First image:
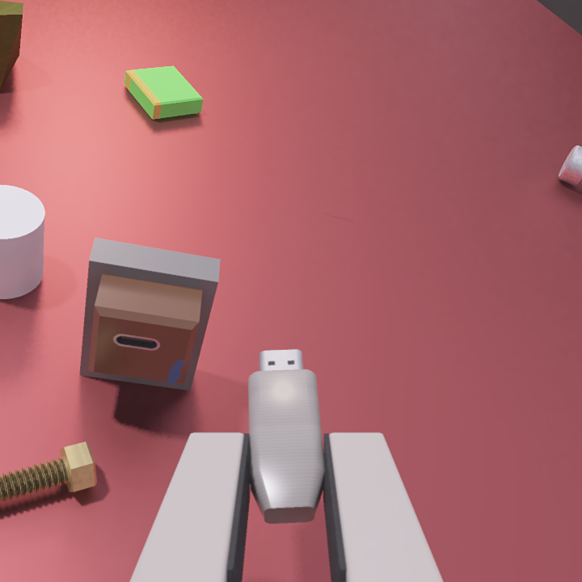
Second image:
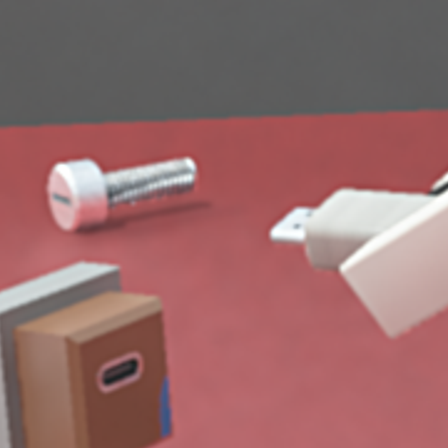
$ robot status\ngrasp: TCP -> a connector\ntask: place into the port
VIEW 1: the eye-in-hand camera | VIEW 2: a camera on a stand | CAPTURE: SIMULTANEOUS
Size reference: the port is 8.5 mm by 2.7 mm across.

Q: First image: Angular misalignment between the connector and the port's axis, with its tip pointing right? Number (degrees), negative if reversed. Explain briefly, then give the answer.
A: Tip at (280, 353)
30 mm back along its center line: (288, 496)
If it were straight, that would be at (282, 495)
The difference has a component of 6.5 px right
At about 6.12 px/mm, that's 6.5 / 6.12 = 1.1 mm
Its back end leans asin(1.1 / 30) = 2° that way, so its tip points left
Final answer: -2
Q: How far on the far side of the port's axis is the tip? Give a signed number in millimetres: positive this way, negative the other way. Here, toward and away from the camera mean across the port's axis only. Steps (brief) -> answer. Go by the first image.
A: The first image: tip at (280, 353), port at (136, 342)
The second image: tip at (285, 226), port at (120, 372)
Let g be the gap along the axis, d the offset away from the first image's camera, and s the offset to the right in the first image
s ≈ 28.7 mm
In the first image it looks -2.1 mm out along the axis: 0.76 g + 0.64 d - 0.08 s = -2.1
In the second image it looks -24.0 mm across the axis (down is positive): 0.89 d - 0.45 s = -24.0
Solving: g = 10.7 mm, d = -12.5 mm
Final answer: -12.5
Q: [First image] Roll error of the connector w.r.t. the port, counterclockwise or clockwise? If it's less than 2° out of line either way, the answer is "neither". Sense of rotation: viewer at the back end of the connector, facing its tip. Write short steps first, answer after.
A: Across its tip, its midline runs from (259, 354) to (301, 352)
Matched to the port, that would run from (259, 350) to (301, 355)
So it's rolled about 14° counterclockwise
Final answer: Counterclockwise
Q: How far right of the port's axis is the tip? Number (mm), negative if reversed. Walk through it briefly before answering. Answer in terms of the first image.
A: Tip at (280, 353), port at (136, 342)
Gap along the axis ≈ 10.6 mm
Pushed straight in, it lands at (280, 313)
Its miss has a component of 140.3 px right
Scale that way ≈ 4.89 px/mm
Offset = 140.3 / 4.89 = 28.7 mm
Final answer: 28.7
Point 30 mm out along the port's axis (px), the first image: (114, 468)
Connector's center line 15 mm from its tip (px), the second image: (375, 234)
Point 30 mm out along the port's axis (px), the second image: (295, 396)
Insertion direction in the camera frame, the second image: [-0.78, -0.08, 0.62]
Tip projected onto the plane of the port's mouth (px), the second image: (226, 221)
